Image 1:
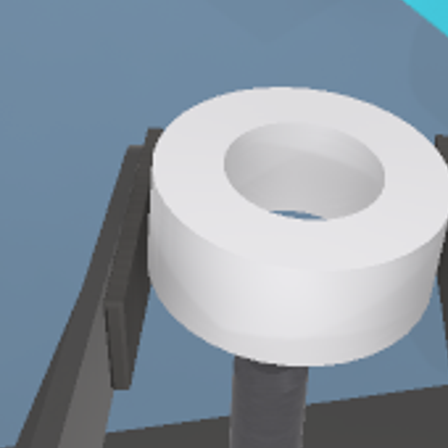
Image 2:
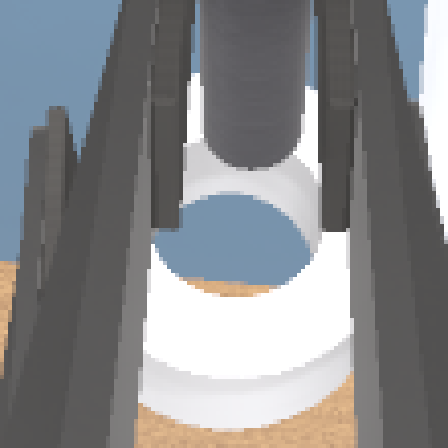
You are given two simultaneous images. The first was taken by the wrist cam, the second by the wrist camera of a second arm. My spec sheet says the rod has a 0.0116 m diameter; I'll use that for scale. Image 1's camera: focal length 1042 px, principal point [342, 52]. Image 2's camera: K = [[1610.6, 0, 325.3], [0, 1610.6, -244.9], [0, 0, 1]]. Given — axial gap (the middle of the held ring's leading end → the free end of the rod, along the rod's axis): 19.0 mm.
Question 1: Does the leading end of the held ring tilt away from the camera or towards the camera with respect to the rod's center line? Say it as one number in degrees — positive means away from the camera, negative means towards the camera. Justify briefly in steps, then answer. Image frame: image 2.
Leading end at [236, 212]
10 mm back along its center line: [232, 249]
If it were straight, that would be at [236, 249]
The difference has a component of 0.2 px towards the camera
At about 7.41 px/mm, that's 0.2 / 7.41 = 0.0 mm
Its rear end leans asin(0.0 / 10) = 0° that way
Final answer: 0

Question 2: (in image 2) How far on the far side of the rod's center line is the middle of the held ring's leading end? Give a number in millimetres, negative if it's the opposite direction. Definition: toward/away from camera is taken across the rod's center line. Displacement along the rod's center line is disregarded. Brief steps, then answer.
Image 2: leading end at [236, 212], rod at [252, 132]
Image 1: leading end at [291, 259], rod at [271, 355]
Let g be the gap along the axis, d the offset away from image 2's camera, and s the offset to the right in image 2
s ≈ -1.8 mm
In image 2 it looks 9.5 mm out along the axis: 0.49 g - 0.87 d - 0.01 s = 9.5
In image 1 it looks 13.2 mm out along the axis: 0.69 g + 0.72 d - 0.05 s = 13.2
Solving: g = 19.1 mm, d = -0.1 mm
Final answer: -0.1
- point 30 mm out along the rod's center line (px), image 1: [283, 197]
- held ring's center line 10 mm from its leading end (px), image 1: [299, 203]
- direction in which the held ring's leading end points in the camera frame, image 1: [-0.14, 0.86, 0.49]
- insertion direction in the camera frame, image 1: [-0.09, 0.87, 0.49]
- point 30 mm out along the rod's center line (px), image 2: [250, 251]
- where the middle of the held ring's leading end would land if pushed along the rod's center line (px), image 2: [236, 133]
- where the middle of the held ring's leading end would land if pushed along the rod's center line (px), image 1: [283, 355]
